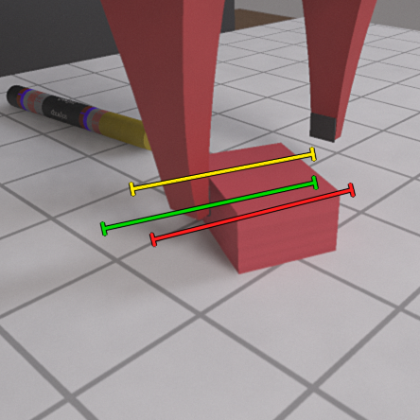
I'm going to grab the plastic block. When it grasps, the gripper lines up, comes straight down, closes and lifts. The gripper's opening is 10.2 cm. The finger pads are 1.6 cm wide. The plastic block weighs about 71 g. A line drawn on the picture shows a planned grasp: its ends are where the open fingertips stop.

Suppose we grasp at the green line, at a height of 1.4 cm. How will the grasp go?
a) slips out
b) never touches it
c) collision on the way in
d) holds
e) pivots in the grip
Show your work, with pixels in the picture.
Open fingertips: [103, 228] and [314, 182]
Way in: clear.
The fingers overlap it by 1.5 cm from their tips.
Width at the pads: 4.6 cm
Once gripped, the pads press on it head-on.
Weight: about 71 g
Center of mass: [262, 201], 0.8 cm horizontally from the middle of where it's gripped
The pads can hold that.
Answer: d
